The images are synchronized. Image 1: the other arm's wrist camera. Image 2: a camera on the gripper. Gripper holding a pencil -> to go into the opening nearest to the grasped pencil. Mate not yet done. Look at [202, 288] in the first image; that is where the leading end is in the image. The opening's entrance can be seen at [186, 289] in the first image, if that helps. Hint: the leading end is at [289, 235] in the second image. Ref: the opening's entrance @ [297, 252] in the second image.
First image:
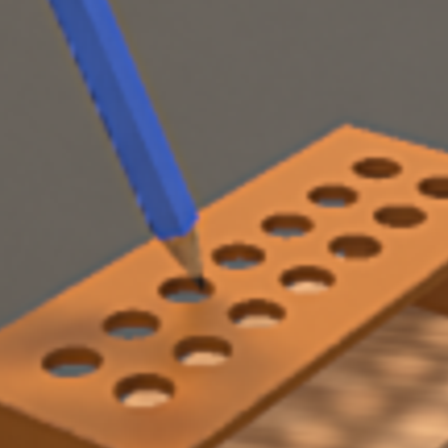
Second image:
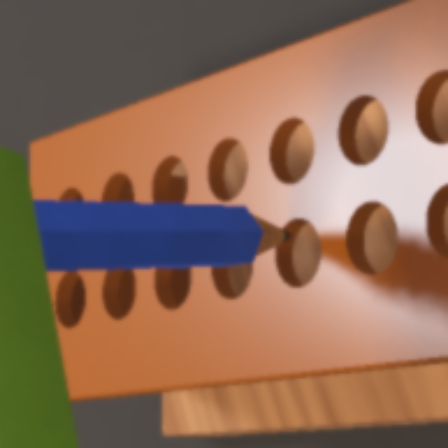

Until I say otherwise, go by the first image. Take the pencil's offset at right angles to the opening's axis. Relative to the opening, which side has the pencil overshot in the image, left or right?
Right

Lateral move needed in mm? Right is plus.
-2.6 mm

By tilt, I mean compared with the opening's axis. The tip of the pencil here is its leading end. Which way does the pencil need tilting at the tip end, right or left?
Left

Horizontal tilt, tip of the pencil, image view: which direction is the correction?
Left

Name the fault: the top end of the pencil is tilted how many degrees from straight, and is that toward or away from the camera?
9 degrees toward the camera
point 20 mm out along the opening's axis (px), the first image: [183, 176]
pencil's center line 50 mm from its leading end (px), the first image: [93, 35]
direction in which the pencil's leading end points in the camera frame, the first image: [0.30, 0.78, 0.54]
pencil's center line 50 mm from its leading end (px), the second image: [62, 236]
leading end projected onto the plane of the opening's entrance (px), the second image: [290, 236]
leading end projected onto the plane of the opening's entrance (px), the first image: [202, 290]
